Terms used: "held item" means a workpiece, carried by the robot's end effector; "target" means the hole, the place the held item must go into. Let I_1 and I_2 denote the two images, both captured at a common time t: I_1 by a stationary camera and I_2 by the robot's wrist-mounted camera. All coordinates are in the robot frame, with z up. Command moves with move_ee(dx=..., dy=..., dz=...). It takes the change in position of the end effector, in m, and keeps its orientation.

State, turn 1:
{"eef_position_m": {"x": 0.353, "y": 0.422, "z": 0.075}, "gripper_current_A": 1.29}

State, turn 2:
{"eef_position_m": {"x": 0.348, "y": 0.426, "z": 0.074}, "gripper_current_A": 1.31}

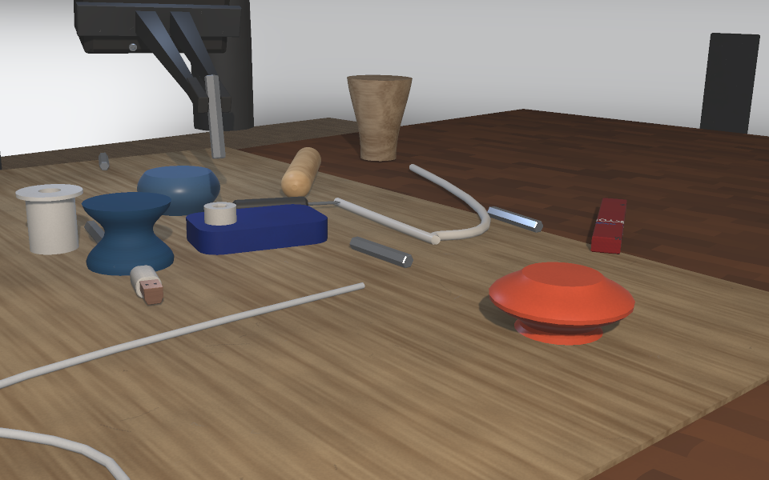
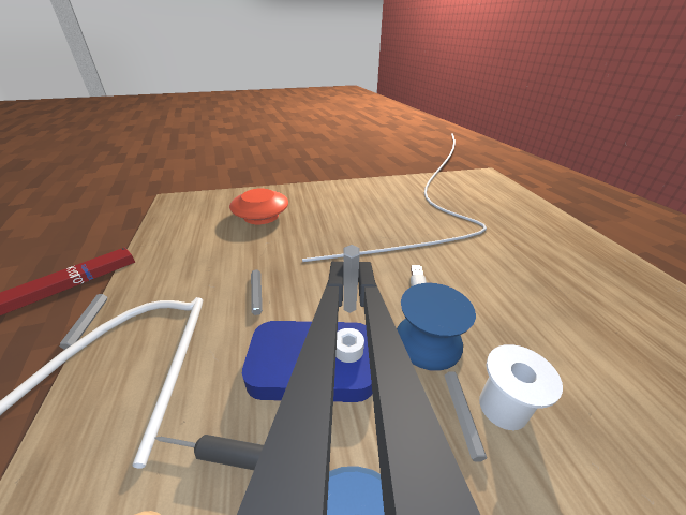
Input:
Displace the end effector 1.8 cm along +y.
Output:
move_ee(dx=0.000, dy=0.018, dz=0.000)
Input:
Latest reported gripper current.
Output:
1.31 A
